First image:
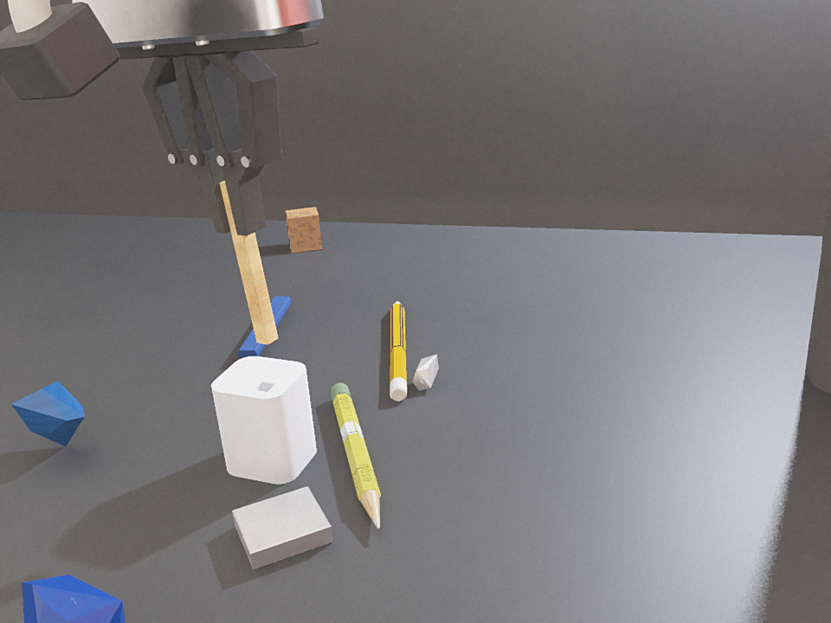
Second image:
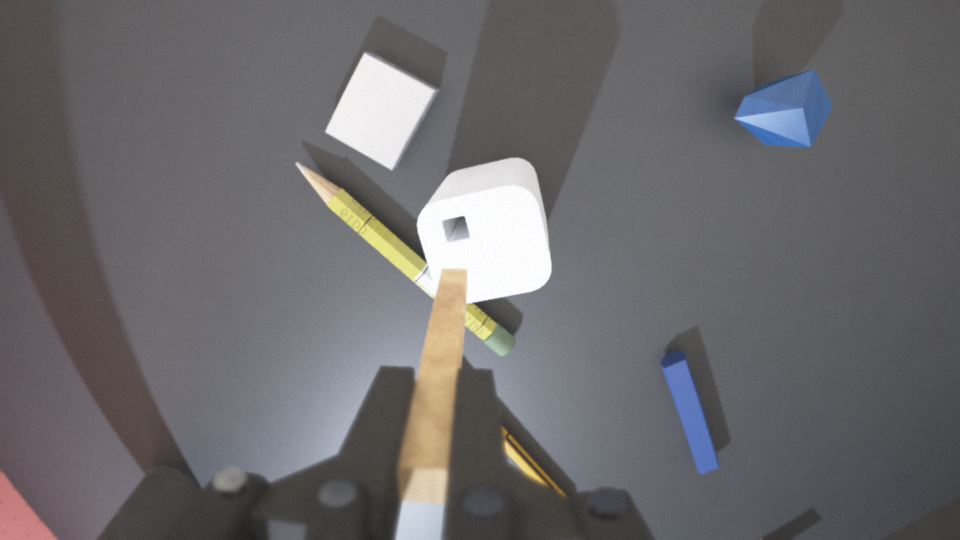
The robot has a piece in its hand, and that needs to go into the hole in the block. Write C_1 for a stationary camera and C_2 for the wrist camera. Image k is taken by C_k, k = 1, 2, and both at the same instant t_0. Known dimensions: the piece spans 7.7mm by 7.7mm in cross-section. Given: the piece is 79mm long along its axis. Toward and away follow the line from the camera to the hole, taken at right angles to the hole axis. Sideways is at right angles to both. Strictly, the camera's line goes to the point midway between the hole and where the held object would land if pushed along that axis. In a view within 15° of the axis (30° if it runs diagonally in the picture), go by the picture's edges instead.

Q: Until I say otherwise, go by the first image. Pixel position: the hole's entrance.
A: [264, 386]

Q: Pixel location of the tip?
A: [267, 340]

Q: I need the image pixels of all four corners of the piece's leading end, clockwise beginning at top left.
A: [256, 342], [267, 335], [278, 338], [267, 344]

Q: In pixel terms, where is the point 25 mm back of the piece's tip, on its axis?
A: [256, 292]

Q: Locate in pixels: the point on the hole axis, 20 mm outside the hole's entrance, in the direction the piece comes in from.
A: [258, 350]

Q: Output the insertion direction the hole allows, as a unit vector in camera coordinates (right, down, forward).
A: [0.06, 0.90, 0.42]

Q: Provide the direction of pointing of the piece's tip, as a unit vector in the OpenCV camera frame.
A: [0.13, 0.91, 0.39]

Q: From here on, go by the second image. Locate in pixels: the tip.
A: [454, 280]

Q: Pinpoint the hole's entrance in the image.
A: [456, 229]

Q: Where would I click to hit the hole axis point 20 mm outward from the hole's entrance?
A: [446, 251]

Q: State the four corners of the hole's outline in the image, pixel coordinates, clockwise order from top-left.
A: [441, 220], [464, 215], [471, 238], [447, 243]

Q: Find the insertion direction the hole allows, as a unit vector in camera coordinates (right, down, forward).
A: [0.10, -0.37, 0.92]

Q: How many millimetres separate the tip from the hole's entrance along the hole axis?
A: 21 mm

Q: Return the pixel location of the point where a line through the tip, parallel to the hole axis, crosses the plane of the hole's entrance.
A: [463, 254]

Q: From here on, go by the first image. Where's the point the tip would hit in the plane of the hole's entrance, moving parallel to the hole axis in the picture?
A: [273, 377]

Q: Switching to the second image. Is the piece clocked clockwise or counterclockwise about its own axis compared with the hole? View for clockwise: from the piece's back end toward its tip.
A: clockwise

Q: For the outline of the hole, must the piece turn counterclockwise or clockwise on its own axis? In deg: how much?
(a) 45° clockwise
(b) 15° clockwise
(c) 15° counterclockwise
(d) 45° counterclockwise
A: c

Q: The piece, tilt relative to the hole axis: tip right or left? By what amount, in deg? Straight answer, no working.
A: left, 4°

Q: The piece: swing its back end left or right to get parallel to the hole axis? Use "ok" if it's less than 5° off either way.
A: ok

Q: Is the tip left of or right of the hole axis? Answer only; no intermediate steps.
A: right

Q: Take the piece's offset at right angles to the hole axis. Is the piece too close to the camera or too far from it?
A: Too far

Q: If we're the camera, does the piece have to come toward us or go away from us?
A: toward us

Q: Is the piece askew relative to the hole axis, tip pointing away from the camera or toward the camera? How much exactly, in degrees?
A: away, 3°

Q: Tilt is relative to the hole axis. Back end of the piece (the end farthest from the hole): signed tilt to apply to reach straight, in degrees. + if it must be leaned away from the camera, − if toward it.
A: 3°

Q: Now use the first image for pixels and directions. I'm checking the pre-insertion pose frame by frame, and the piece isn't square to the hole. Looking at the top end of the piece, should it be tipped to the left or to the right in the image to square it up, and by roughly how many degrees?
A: To the right, about 4°

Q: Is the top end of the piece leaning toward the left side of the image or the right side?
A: Left side
